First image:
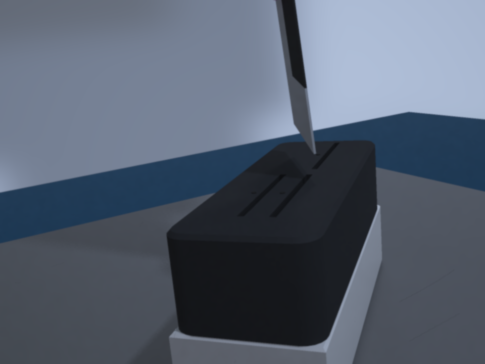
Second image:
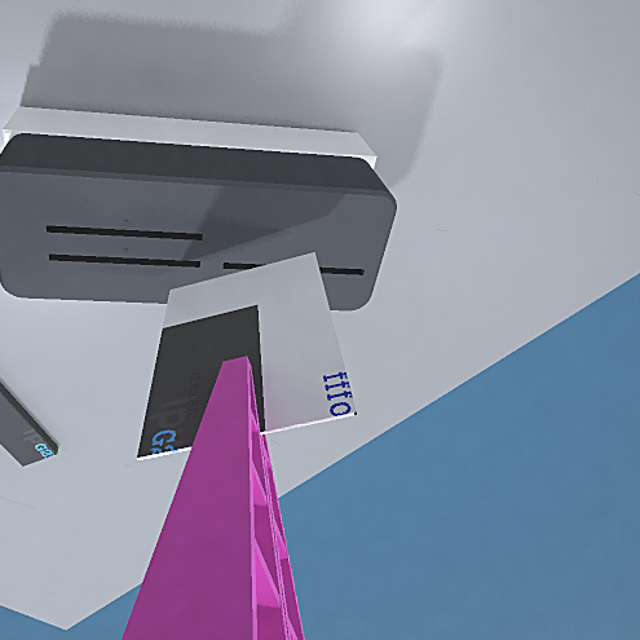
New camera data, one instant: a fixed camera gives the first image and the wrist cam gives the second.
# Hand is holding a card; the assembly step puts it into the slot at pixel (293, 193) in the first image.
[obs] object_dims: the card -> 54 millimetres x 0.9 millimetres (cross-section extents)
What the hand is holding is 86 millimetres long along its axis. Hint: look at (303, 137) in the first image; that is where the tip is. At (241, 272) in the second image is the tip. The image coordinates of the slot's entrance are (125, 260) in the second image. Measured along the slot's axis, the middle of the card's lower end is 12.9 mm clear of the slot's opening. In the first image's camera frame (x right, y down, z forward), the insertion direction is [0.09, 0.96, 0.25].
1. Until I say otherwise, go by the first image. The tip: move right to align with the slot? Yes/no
No
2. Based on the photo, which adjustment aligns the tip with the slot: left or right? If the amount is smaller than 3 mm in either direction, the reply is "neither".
Left
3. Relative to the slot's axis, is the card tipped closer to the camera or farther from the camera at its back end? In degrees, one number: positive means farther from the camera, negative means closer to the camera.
-4.7
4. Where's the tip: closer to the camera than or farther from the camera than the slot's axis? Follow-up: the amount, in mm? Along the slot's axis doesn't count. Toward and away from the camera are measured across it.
41.6 mm farther
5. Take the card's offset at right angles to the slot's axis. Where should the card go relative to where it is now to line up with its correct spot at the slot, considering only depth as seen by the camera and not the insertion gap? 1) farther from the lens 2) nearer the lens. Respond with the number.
2
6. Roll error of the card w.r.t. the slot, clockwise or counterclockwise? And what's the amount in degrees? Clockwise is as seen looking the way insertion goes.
22.2 degrees counterclockwise
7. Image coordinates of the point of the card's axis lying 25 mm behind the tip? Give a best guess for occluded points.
(295, 81)
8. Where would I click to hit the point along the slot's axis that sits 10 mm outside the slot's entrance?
(291, 167)
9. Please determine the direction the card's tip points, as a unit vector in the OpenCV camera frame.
[0.17, 0.93, 0.32]
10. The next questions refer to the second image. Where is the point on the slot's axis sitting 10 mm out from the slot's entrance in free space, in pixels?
(124, 274)
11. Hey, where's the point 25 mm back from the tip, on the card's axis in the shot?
(241, 307)
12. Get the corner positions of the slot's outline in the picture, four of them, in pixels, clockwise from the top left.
(48, 254), (200, 261), (199, 267), (49, 260)
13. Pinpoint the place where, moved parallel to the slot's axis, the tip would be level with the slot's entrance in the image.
(237, 254)
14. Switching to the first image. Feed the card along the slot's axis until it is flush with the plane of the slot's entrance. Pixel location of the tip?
(305, 166)
